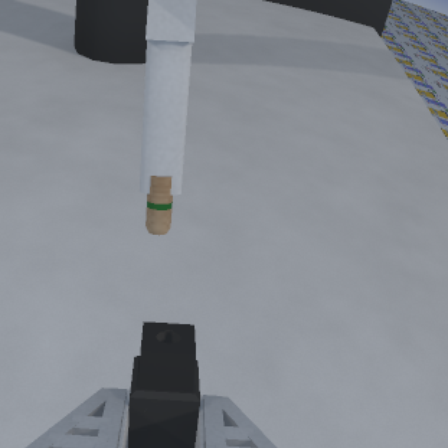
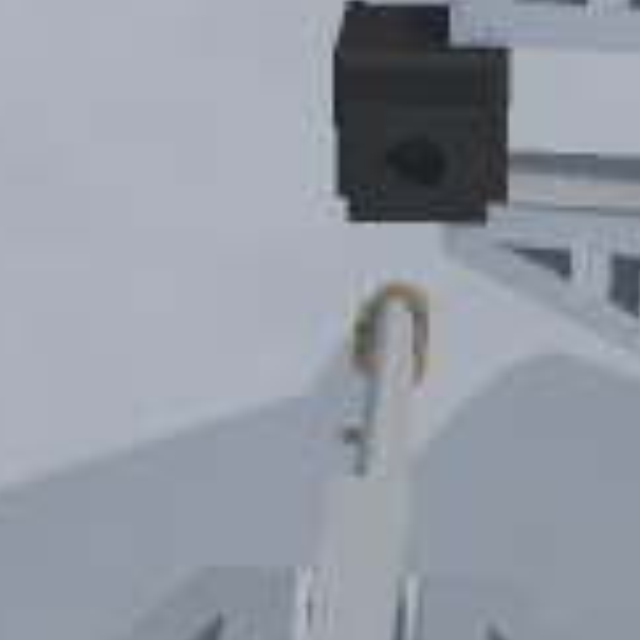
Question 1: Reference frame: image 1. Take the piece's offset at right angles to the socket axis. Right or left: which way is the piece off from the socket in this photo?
It's off to the left.
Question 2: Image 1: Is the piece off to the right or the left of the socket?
It's off to the left.
